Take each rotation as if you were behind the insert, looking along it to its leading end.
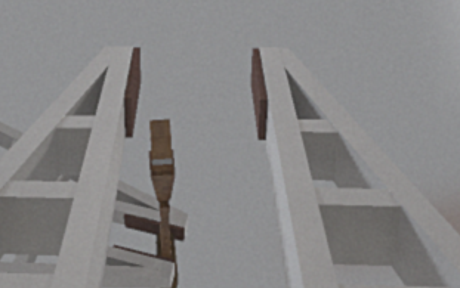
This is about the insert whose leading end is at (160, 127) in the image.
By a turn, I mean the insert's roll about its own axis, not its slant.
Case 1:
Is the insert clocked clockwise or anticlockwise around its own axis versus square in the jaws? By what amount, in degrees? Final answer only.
19° clockwise
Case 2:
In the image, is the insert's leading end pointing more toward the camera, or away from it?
toward
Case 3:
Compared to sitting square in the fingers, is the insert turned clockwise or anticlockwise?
clockwise
